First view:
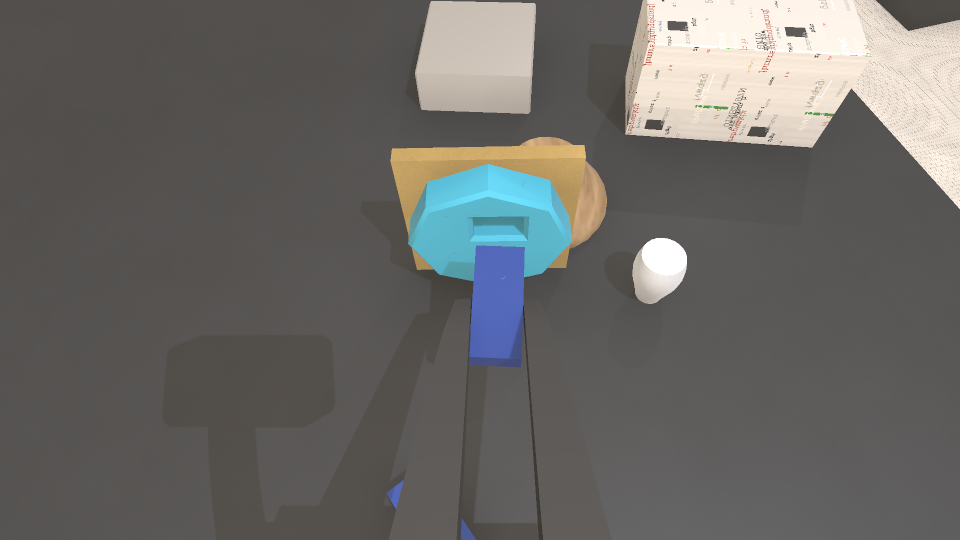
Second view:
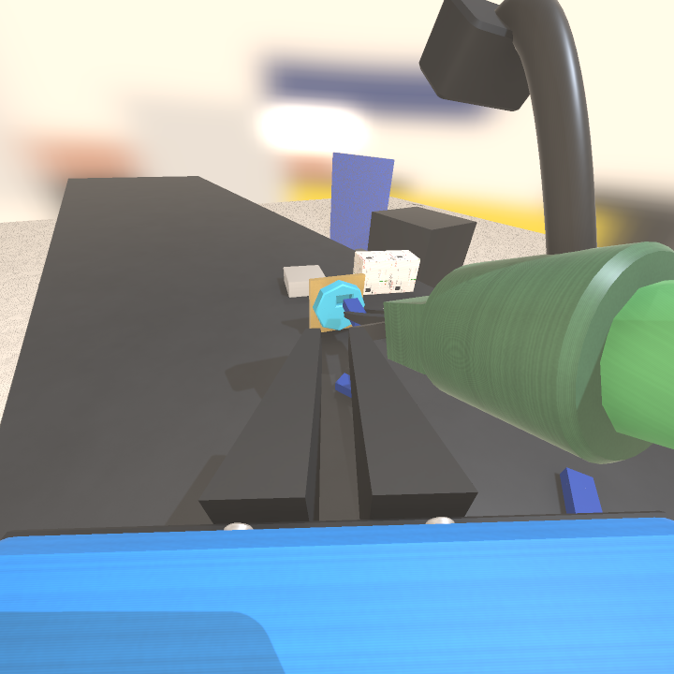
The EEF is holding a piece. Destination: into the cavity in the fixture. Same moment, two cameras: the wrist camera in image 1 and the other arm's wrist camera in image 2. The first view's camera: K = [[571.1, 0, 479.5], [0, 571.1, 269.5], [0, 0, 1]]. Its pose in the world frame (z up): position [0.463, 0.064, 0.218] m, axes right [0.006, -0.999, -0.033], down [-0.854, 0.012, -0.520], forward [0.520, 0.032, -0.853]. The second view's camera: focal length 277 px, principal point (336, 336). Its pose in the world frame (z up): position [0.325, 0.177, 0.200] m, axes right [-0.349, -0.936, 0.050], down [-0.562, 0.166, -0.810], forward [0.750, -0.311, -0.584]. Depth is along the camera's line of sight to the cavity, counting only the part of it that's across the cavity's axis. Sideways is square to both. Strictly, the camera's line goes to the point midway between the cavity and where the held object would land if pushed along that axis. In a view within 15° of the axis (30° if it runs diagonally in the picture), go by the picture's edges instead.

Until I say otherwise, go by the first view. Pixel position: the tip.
(500, 252)

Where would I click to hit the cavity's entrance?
(498, 229)

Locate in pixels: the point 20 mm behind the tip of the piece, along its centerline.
(497, 307)

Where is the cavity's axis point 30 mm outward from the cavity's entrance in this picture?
(499, 302)

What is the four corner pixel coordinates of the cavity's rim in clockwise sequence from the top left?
(472, 219), (524, 219), (523, 238), (473, 239)

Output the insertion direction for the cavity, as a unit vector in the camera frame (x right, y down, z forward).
[0.01, -0.85, 0.52]

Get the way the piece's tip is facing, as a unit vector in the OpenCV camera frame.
[0.06, -0.91, 0.41]

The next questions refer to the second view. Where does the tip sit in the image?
(349, 302)

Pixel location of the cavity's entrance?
(344, 300)

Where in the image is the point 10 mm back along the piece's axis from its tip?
(352, 307)

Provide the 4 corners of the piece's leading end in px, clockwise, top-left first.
(343, 299), (357, 297), (356, 305), (342, 306)

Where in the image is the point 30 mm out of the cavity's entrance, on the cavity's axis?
(355, 313)

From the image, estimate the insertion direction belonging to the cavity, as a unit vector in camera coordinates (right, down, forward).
[-0.35, -0.56, 0.75]

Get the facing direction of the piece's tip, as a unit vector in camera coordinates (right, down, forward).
[-0.29, -0.67, 0.69]

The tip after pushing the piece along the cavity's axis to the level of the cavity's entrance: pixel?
(345, 296)

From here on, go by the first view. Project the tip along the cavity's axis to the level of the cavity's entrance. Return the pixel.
(499, 220)

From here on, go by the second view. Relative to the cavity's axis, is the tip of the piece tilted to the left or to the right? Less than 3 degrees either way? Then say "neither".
Right

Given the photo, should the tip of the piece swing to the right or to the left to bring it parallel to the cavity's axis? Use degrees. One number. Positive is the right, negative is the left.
-7

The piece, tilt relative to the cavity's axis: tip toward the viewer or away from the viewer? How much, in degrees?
4 degrees toward

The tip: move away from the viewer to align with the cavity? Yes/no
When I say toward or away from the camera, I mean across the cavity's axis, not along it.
Yes

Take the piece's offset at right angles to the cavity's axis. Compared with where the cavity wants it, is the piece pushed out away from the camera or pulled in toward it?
Pulled in
